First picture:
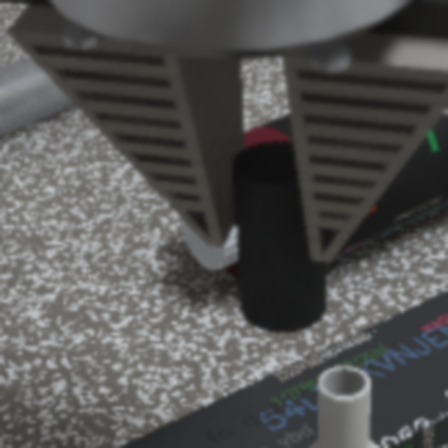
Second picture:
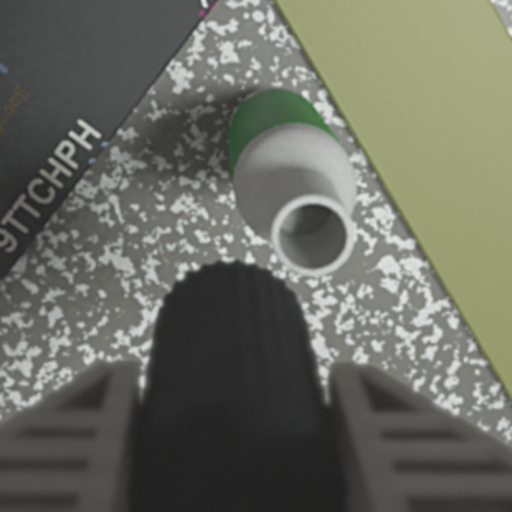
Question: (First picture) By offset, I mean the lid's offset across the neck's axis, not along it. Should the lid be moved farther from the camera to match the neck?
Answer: Yes

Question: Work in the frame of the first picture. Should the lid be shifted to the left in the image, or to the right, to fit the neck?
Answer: It should be shifted to the right.
